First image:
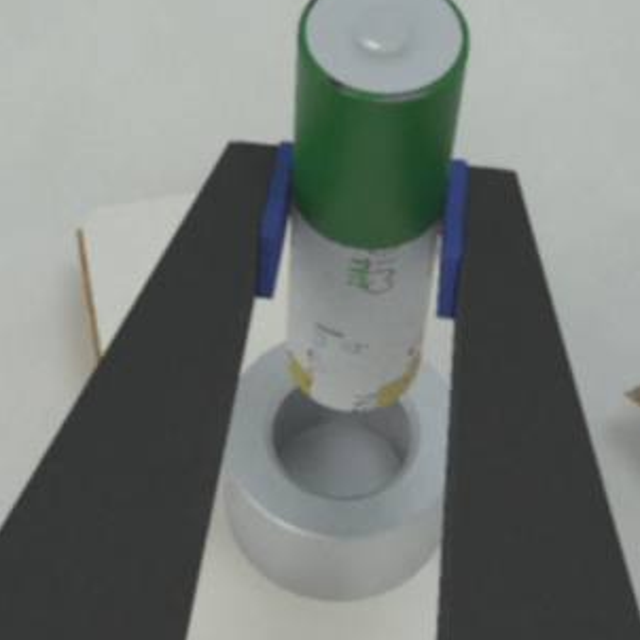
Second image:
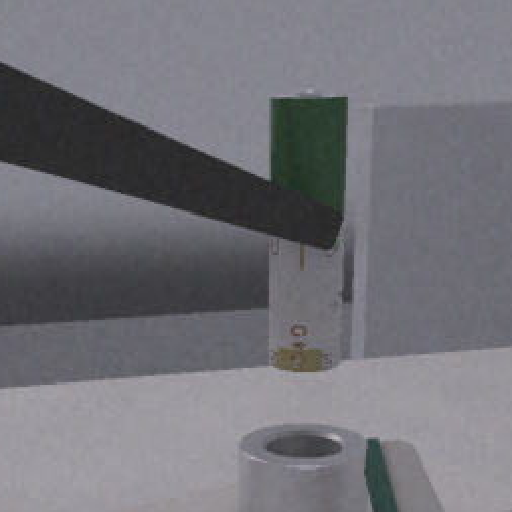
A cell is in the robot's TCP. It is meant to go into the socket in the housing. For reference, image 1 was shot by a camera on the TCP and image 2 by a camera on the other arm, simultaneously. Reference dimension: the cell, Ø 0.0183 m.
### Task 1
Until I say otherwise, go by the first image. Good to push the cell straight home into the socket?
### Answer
Yes. It's lined up and straight, so push it straight in.
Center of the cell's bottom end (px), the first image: (352, 353)
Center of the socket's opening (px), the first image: (342, 429)
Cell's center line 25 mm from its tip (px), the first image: (363, 248)
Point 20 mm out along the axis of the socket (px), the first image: (347, 358)
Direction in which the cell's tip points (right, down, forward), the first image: [-0.03, 0.59, 0.81]
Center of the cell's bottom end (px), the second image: (304, 363)
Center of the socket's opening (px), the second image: (304, 443)
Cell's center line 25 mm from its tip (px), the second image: (306, 266)
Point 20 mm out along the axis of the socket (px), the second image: (305, 370)
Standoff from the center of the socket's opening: 22 mm
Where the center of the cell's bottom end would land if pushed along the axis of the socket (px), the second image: (303, 444)
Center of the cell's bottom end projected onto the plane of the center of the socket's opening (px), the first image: (346, 433)
